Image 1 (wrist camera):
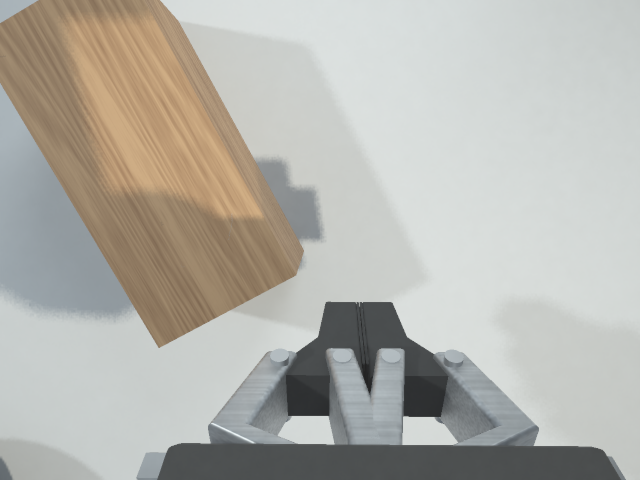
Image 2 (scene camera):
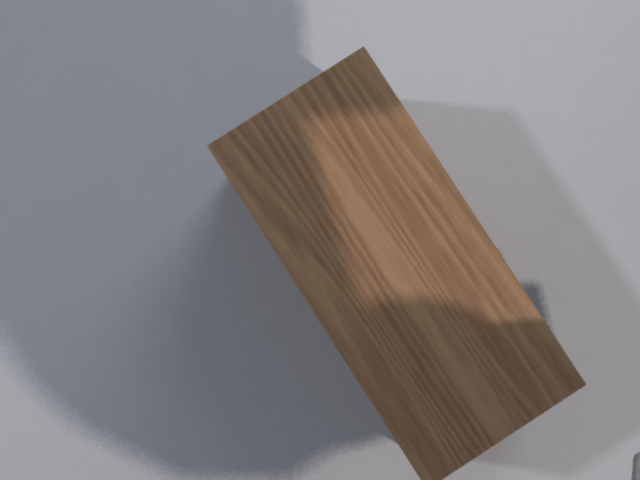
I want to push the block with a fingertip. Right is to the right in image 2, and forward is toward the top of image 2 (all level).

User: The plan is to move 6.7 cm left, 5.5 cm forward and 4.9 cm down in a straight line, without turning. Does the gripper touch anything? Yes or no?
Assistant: Yes
